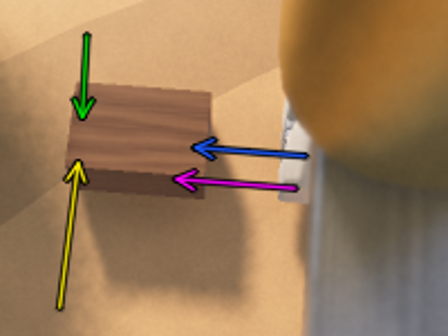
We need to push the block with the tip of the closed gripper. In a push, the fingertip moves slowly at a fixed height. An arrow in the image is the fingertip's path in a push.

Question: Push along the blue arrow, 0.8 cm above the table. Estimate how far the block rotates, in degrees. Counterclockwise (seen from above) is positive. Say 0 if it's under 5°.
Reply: 0
